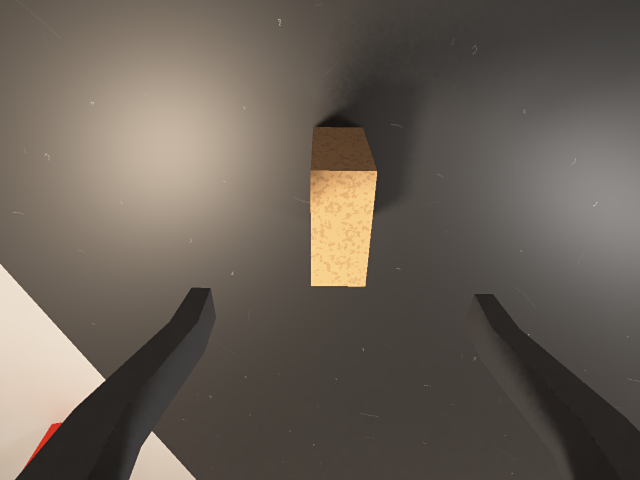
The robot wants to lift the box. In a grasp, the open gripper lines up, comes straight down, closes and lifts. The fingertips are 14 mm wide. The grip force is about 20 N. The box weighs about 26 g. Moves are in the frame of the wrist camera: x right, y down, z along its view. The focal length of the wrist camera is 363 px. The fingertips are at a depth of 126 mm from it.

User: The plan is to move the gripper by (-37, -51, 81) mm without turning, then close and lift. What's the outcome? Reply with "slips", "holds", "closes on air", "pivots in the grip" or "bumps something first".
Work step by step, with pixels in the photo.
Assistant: Open fingertips: (189, 189) and (346, 193)
Their height above the table: 14 mm
Way in: a finger hits the box at (353, 225).
Answer: bumps something first
